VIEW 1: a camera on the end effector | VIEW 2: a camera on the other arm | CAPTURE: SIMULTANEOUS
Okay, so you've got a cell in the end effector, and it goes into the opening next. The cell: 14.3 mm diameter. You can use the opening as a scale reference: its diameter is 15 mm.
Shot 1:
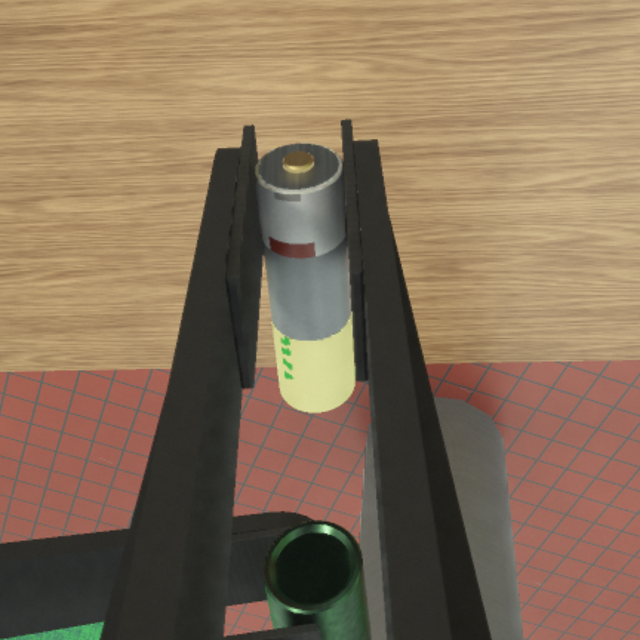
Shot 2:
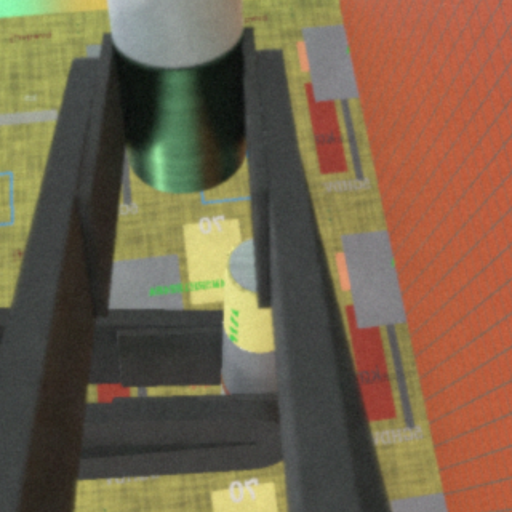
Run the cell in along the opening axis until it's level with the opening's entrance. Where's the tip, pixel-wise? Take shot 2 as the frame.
[260, 130]
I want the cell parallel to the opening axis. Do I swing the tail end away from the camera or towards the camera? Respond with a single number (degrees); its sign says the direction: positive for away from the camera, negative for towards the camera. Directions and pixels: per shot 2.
-2.2
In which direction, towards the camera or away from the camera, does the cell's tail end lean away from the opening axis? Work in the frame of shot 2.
away
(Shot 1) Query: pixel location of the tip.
[317, 383]
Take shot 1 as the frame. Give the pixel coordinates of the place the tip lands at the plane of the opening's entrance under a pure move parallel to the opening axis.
[333, 506]
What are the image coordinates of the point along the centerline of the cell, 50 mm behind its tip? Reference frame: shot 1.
[298, 165]
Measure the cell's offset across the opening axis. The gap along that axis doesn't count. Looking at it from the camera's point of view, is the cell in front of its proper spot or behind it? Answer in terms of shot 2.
behind
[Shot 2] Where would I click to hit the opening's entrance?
[187, 152]
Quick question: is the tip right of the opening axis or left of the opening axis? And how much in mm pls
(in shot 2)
right, 12 mm
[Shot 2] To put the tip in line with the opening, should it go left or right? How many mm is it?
left, 12 mm
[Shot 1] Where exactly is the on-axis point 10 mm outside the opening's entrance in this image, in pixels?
[307, 529]
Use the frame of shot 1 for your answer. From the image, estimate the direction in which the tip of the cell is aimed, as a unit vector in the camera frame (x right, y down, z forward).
[0.03, 0.86, 0.51]
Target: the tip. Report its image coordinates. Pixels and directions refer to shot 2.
[262, 264]
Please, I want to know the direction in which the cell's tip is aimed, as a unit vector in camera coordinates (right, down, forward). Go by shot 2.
[0.04, -0.79, -0.61]
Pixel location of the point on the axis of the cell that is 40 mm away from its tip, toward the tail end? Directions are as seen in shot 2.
[254, 380]
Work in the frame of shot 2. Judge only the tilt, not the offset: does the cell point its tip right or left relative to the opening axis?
right
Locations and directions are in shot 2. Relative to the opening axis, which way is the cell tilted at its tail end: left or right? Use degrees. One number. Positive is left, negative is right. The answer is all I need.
+3.1
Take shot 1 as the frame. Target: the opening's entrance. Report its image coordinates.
[312, 563]
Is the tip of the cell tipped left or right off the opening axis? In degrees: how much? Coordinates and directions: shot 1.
left, 1.8°
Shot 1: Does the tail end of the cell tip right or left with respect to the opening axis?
right
